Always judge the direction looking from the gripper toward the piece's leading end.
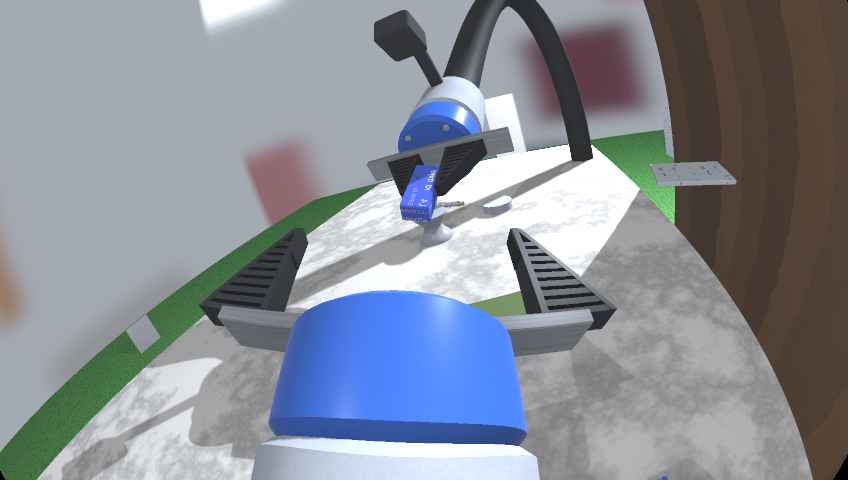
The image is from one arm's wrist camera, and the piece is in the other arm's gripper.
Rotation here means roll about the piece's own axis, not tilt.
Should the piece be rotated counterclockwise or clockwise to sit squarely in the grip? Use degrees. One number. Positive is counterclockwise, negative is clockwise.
-18
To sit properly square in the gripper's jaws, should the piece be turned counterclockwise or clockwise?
Clockwise
